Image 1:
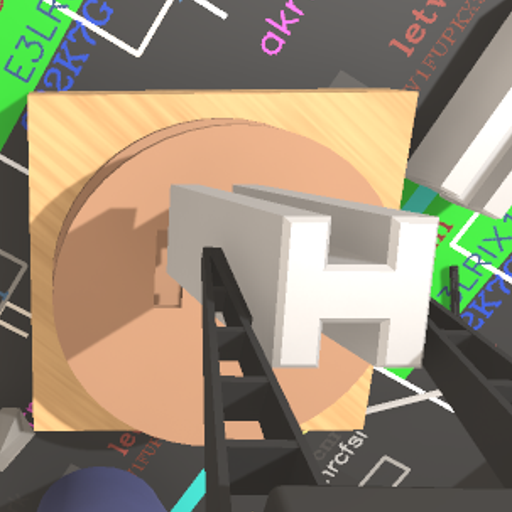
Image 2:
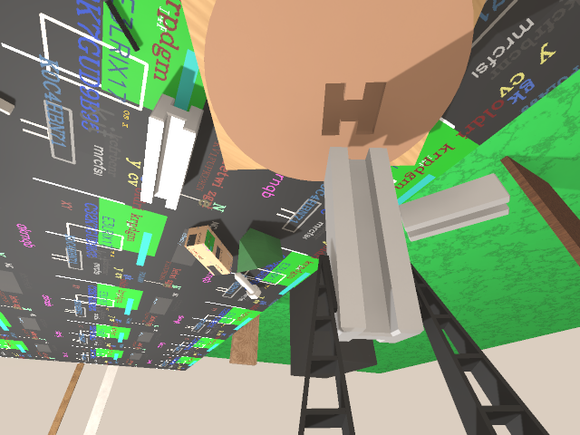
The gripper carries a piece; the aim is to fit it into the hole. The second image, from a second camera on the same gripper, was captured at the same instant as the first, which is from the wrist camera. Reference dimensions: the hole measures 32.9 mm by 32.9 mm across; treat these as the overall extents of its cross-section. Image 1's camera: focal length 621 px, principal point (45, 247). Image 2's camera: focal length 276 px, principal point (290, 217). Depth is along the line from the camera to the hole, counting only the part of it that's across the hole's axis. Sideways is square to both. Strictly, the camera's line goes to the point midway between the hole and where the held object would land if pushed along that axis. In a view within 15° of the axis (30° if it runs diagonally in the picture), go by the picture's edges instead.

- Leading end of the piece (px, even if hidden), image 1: (211, 228)
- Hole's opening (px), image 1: (196, 269)
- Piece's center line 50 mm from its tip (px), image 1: (266, 253)
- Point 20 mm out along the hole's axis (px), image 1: (209, 287)
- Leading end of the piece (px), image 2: (352, 164)
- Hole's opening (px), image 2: (351, 110)
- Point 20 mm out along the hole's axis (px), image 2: (357, 130)
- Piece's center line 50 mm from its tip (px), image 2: (361, 239)
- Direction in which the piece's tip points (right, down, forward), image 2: [0.03, -0.86, 0.51]
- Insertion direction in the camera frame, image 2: [-0.01, -0.78, 0.62]
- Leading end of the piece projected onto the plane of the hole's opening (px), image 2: (347, 143)
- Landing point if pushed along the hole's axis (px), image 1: (198, 213)
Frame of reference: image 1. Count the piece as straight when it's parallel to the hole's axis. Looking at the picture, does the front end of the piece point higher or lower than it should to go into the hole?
lower
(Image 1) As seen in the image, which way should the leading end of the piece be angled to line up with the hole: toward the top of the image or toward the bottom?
top
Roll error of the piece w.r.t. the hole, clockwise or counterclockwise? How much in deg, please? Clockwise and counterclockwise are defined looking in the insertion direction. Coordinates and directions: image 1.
Clockwise, 1°
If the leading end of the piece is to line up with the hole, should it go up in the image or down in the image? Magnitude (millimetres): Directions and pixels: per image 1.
Down, 22.8 mm
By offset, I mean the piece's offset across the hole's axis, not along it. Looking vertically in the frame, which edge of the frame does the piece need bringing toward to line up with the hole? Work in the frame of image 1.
The bottom edge
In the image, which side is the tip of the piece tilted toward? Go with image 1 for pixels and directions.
Left
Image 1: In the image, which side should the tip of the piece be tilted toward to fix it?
Right
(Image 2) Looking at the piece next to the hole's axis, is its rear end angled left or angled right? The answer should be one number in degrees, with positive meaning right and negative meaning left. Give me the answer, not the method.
-5
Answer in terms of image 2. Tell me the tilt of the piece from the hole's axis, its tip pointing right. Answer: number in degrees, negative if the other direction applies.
+5
